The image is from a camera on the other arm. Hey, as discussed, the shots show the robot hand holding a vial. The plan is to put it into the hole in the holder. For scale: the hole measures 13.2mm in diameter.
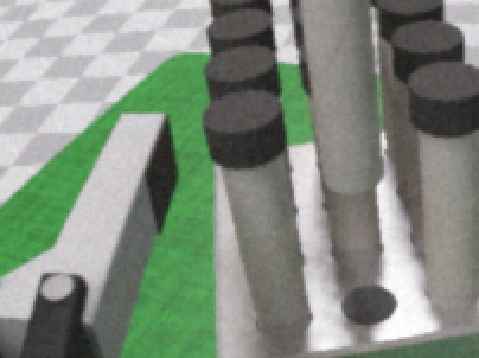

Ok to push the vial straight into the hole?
Yes. It's lined up and straight, so push it straight in.
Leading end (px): (354, 178)
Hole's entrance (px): (369, 304)
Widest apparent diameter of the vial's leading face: 55 px
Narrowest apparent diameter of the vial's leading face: 32 px
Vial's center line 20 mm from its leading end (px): (345, 93)
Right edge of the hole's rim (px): (398, 301)
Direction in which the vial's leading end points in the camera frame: [0.04, 0.76, 0.65]
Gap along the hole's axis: 36 mm
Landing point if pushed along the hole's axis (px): (369, 304)
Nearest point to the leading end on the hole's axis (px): (354, 179)
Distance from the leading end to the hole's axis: 0 mm
